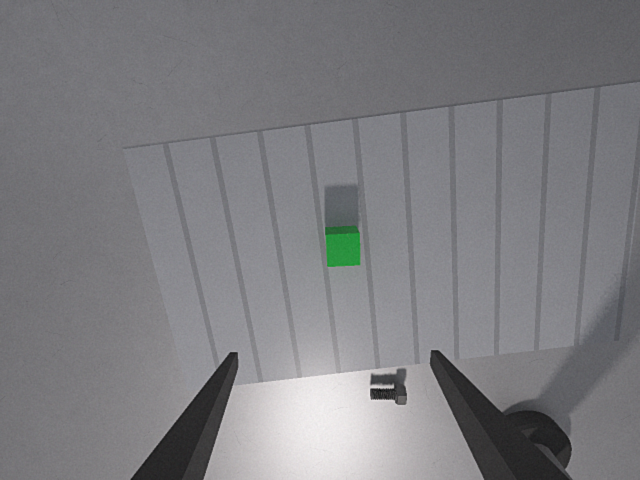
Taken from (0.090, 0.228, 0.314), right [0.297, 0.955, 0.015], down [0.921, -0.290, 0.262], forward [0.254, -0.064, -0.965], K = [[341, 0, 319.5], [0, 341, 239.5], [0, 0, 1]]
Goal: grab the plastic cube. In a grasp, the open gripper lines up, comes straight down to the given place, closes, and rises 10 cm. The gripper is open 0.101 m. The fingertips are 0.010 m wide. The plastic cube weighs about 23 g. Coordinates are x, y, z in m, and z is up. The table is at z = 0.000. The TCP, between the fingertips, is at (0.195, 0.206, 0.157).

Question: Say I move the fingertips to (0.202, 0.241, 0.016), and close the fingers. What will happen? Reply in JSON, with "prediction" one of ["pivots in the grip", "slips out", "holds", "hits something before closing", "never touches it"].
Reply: {"prediction": "slips out"}

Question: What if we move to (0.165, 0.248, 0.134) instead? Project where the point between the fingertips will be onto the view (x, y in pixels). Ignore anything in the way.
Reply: (388, 268)

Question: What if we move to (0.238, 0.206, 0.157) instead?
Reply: (356, 421)

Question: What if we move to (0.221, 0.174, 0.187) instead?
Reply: (289, 459)

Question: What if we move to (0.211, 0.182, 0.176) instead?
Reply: (299, 420)

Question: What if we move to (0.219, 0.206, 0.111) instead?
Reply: (340, 346)

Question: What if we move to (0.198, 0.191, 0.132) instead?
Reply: (310, 344)

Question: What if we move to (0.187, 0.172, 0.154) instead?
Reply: (268, 358)

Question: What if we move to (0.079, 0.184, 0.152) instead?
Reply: (216, 153)
